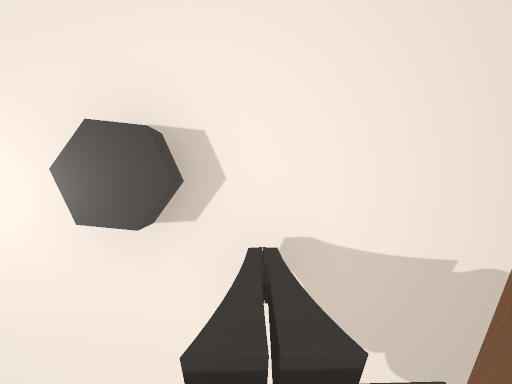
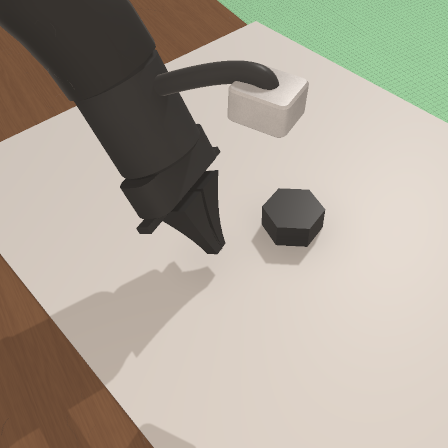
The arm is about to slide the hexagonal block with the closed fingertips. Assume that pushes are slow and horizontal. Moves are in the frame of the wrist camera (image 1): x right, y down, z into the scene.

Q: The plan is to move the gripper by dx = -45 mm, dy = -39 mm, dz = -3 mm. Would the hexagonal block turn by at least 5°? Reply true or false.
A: true

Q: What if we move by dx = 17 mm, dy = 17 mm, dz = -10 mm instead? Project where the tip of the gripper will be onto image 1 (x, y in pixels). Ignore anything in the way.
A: (301, 299)
